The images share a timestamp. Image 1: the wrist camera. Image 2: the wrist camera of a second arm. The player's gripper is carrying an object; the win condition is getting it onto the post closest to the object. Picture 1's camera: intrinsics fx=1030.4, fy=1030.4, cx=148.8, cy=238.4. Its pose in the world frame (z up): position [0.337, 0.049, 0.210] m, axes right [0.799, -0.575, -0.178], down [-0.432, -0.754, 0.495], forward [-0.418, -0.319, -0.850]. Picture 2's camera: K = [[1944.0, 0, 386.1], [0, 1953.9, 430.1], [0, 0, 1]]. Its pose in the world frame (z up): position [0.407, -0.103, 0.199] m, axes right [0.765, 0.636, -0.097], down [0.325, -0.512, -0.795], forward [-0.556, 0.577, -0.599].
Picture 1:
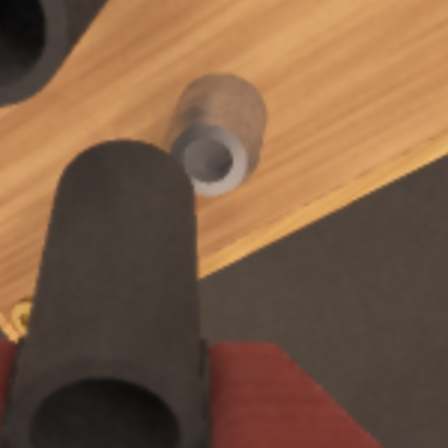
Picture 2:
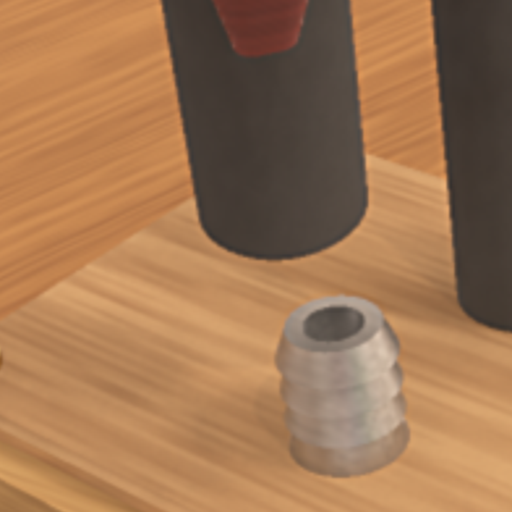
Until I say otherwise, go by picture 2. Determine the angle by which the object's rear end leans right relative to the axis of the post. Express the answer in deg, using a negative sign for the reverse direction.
+1
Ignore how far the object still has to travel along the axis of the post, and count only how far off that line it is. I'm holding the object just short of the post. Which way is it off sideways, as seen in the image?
Left.
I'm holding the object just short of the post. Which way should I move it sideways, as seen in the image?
Right.
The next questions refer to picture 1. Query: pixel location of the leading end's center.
(125, 202)
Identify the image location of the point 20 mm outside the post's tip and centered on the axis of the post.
(184, 238)
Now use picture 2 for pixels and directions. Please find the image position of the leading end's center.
(283, 206)
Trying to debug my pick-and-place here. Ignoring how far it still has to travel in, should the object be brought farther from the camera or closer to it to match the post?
Closer
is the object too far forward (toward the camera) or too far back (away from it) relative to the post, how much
too far back, 8.5 mm
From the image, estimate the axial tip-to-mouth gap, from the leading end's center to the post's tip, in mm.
9.1
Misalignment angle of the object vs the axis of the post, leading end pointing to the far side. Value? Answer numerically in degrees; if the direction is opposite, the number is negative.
+9
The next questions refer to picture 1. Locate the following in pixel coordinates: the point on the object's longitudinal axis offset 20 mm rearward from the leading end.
(117, 293)
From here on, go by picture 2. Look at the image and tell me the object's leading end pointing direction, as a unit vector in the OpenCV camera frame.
[0.07, 0.70, 0.72]
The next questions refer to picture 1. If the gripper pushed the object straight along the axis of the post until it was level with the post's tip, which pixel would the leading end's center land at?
(139, 169)
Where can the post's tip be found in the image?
(207, 160)
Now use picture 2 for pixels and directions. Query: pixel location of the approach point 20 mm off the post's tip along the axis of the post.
(309, 145)
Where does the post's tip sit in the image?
(333, 323)
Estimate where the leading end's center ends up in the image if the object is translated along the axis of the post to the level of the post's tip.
(294, 282)
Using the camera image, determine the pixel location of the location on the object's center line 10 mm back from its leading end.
(272, 125)
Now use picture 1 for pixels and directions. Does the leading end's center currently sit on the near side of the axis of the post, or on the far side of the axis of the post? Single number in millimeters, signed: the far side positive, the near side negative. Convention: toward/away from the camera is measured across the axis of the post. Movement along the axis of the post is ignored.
+4.6
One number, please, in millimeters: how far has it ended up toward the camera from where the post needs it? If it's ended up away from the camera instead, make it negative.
-4.6 mm
